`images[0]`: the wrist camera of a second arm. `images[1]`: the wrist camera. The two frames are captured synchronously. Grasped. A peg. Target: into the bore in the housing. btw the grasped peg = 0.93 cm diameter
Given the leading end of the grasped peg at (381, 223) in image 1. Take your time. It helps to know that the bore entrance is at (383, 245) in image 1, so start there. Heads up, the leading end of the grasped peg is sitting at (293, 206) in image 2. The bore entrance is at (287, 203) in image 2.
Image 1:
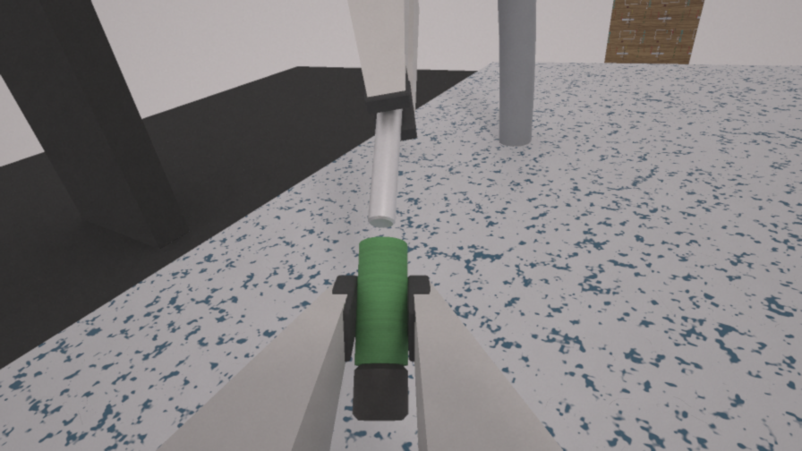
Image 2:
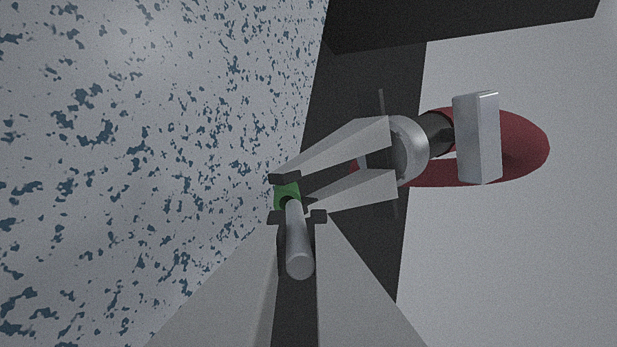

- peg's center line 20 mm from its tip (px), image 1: (385, 171)
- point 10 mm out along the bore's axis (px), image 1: (383, 217)
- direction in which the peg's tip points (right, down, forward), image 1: [-0.05, 0.92, -0.38]
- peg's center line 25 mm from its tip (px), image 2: (295, 219)
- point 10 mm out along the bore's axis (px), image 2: (287, 208)
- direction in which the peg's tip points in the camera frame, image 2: [-0.07, -0.15, 0.99]
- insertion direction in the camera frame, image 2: [-0.08, -0.20, 0.98]
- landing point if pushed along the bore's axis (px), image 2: (293, 203)
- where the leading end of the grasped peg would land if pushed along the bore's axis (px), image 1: (380, 241)

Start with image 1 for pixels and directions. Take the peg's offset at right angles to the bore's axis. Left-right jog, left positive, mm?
-1 mm

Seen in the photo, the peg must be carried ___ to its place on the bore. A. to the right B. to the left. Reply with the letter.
A

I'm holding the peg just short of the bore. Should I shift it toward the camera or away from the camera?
I should shift it away from the camera.

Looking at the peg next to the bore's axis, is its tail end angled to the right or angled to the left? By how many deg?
right, 2.9°

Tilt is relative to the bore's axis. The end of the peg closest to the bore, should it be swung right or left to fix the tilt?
It should be swung right.

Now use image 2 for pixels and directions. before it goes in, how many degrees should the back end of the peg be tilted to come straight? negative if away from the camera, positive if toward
-2.9°

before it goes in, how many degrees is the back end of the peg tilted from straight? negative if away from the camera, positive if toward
+2.9°

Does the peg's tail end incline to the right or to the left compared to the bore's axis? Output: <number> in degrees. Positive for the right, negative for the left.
-0.4
